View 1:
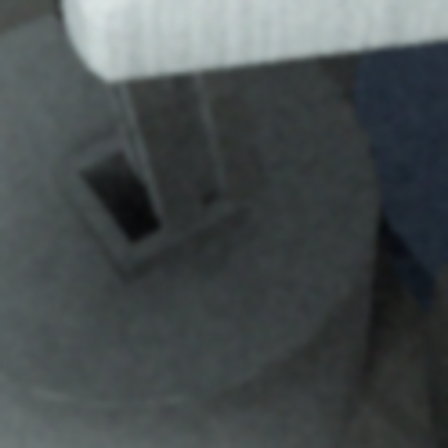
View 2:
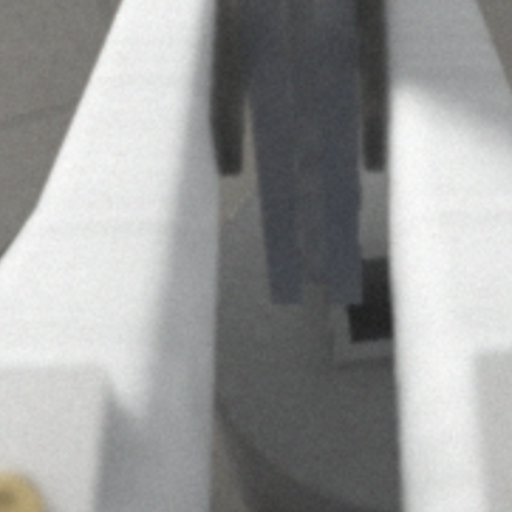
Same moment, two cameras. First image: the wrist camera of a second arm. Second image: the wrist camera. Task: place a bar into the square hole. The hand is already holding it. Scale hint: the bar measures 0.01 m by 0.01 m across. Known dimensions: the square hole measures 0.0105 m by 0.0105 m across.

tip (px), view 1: (196, 173)
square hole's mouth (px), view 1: (149, 184)
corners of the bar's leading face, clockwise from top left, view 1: (126, 155), (222, 111), (268, 192), (169, 237)
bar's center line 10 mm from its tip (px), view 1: (182, 115)
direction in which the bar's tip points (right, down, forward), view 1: [0.12, 0.42, 0.90]
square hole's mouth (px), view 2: (389, 296)
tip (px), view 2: (318, 265)
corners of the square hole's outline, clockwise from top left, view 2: (340, 261), (425, 252), (439, 332), (351, 343)
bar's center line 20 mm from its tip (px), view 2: (311, 152)
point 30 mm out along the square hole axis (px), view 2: (402, 168)
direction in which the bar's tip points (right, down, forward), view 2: [-0.02, 0.73, 0.69]
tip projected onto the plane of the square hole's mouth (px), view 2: (317, 309)
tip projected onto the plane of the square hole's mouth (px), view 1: (199, 243)
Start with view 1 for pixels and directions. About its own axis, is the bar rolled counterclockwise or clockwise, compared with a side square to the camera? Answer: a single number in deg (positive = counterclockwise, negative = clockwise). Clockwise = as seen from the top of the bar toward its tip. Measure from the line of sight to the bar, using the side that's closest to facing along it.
13
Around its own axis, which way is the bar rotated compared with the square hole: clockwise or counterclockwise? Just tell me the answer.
clockwise
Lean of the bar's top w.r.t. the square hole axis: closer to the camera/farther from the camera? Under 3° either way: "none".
closer
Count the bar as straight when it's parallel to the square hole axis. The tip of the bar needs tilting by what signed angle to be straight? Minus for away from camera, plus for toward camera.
+5°
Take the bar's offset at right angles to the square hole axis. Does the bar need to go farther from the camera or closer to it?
Farther from the camera, by 7.4 mm.
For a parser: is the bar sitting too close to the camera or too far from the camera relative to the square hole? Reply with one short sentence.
It is too close to the camera.
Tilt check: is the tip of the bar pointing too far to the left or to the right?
right
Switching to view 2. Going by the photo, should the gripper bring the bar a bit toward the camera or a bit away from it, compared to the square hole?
A bit away from the camera, 2.0 mm.
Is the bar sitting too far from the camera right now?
No
